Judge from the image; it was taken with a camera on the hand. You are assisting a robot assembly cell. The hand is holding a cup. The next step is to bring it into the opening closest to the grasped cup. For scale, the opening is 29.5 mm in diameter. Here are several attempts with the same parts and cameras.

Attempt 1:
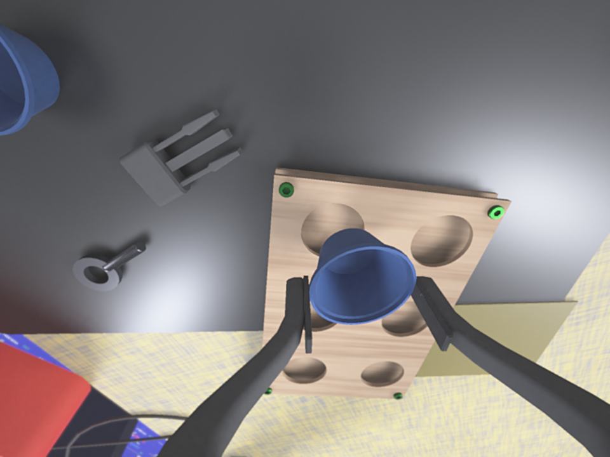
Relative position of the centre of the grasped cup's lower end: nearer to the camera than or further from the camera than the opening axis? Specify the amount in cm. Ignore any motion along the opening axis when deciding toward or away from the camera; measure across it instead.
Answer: 0.39 cm further
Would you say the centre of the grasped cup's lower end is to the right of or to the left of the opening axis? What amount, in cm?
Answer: 0.43 cm right
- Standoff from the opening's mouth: 1.30 cm

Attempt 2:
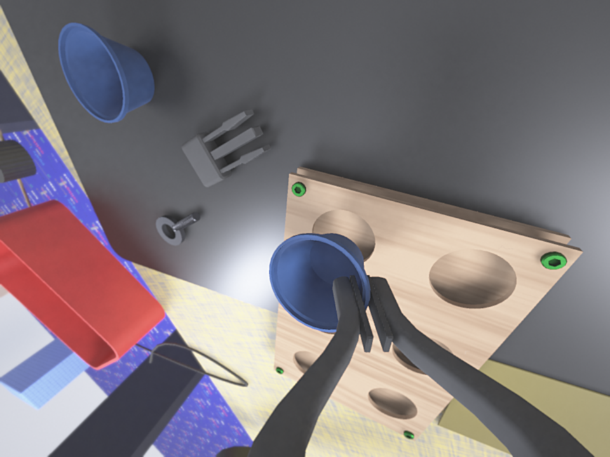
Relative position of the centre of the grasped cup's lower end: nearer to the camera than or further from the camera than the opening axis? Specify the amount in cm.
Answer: 0.33 cm further
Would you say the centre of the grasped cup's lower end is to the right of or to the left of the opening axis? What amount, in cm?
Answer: 0.15 cm right
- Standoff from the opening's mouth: 1.16 cm

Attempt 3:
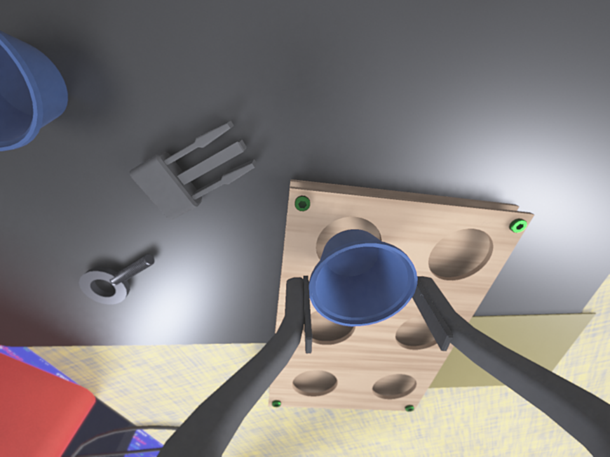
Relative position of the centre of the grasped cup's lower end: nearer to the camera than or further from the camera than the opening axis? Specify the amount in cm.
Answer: 0.00 cm
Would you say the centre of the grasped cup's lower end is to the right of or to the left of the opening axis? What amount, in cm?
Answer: 0.00 cm
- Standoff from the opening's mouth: 0.62 cm

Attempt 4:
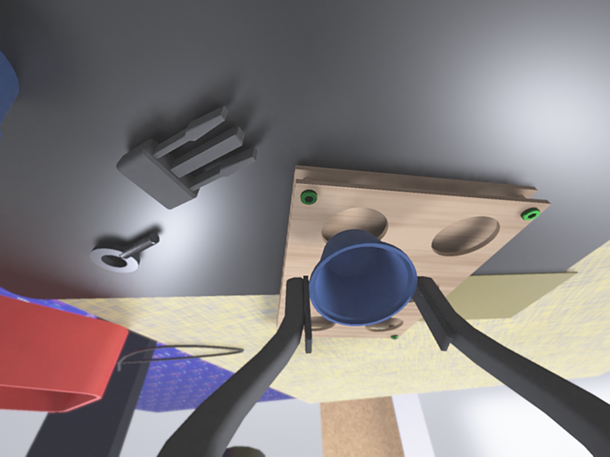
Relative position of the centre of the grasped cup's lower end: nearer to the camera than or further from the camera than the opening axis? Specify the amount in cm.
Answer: 0.23 cm further
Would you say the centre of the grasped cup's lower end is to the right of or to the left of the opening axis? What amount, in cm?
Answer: 0.32 cm left
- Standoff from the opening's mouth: 1.01 cm
